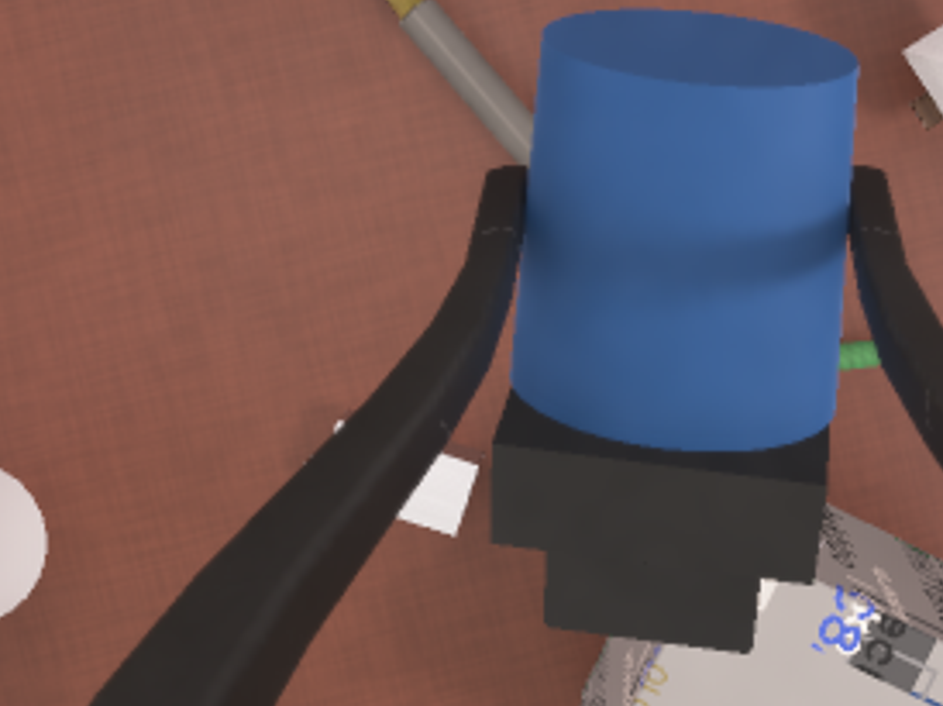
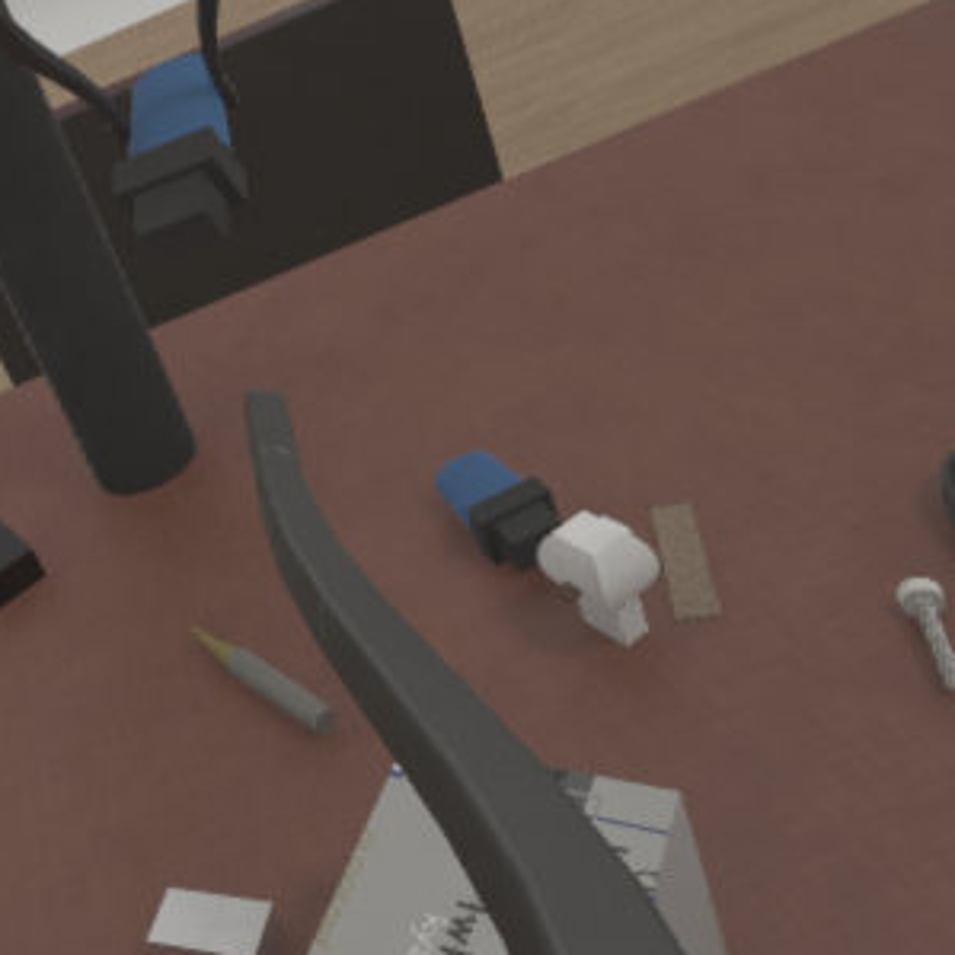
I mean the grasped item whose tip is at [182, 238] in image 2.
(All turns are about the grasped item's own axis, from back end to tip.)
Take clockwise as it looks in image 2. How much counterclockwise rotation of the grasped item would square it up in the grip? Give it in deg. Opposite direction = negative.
-6
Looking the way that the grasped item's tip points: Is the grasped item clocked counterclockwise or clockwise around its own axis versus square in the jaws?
Clockwise
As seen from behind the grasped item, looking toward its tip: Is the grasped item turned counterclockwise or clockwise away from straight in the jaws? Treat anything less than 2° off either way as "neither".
Clockwise
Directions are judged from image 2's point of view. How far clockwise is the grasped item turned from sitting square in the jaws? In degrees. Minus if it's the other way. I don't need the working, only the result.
-6
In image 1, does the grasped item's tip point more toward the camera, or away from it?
Away
